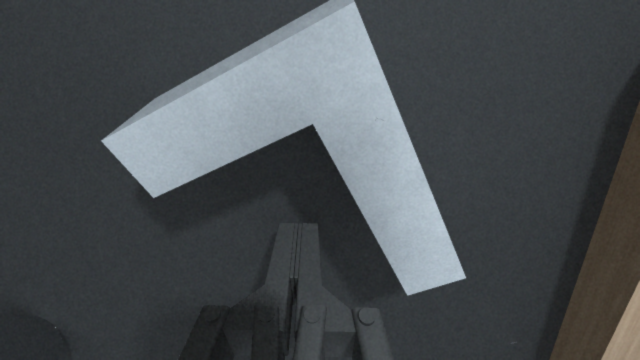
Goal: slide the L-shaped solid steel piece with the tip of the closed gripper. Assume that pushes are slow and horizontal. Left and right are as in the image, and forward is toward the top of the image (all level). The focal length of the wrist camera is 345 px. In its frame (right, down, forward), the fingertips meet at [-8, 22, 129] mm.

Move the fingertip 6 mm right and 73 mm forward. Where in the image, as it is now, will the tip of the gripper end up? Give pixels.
[311, 27]

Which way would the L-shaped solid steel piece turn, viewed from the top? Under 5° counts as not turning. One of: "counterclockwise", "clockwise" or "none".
clockwise

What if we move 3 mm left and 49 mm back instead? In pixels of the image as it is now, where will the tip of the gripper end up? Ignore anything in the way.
[296, 321]

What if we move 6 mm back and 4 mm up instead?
[299, 258]
